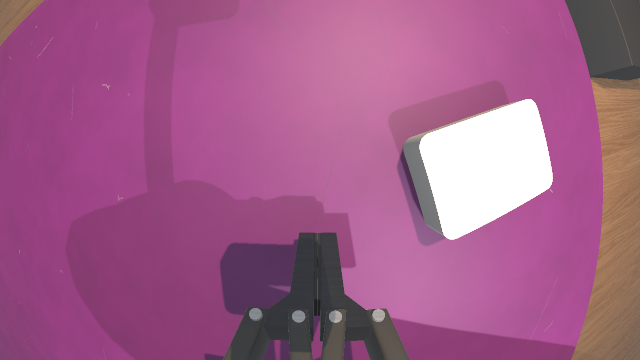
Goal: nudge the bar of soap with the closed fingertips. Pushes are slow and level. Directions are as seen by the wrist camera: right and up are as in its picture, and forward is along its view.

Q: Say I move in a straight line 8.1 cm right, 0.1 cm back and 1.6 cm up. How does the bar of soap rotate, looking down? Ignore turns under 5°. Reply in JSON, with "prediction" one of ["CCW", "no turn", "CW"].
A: {"prediction": "CCW"}
